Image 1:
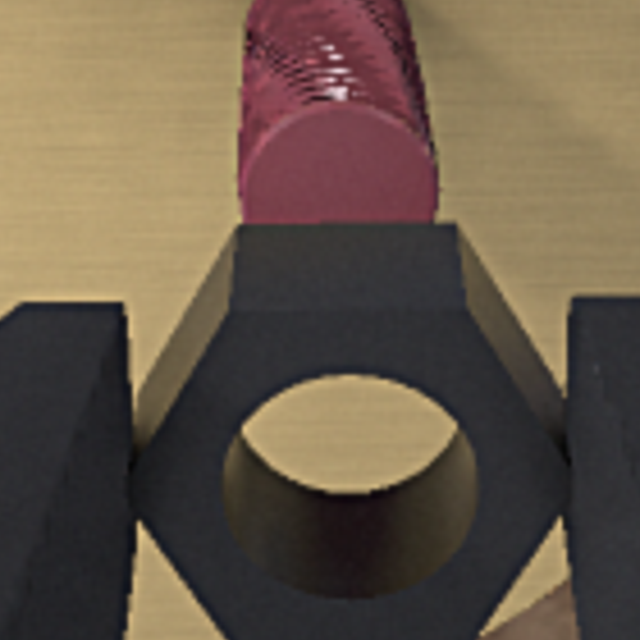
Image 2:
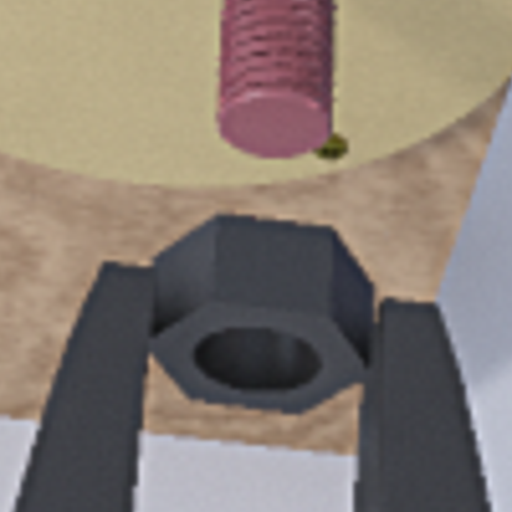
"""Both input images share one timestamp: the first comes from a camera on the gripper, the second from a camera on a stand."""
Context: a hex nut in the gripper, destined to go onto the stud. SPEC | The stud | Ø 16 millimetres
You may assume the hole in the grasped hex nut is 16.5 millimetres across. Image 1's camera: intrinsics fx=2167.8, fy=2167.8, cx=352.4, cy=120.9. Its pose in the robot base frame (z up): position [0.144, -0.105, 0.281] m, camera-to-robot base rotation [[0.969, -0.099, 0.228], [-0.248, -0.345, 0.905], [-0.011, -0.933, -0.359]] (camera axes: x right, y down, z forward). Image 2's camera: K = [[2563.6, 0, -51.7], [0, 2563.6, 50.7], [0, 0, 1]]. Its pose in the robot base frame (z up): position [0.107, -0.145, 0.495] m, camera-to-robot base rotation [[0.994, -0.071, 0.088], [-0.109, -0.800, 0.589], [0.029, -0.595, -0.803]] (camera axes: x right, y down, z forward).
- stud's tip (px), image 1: (339, 198)
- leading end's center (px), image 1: (348, 389)
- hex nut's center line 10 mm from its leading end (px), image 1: (349, 461)
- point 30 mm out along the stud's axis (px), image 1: (353, 383)
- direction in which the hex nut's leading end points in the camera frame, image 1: [-0.01, -0.36, 0.93]
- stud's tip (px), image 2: (274, 128)
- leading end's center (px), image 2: (263, 270)
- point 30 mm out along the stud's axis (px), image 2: (266, 321)
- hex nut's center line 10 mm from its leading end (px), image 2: (258, 336)
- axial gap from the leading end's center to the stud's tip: 18 mm
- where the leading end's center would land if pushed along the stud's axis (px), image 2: (268, 156)
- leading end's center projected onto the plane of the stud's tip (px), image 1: (341, 278)
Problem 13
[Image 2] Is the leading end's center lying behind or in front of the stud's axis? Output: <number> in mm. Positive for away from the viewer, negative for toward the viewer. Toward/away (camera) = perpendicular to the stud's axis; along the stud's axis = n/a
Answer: 7
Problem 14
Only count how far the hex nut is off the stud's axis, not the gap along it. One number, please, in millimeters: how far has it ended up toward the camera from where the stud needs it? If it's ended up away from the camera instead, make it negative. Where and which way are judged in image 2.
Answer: -7 mm
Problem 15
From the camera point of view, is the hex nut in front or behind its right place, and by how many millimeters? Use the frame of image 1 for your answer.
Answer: Behind, 7 mm
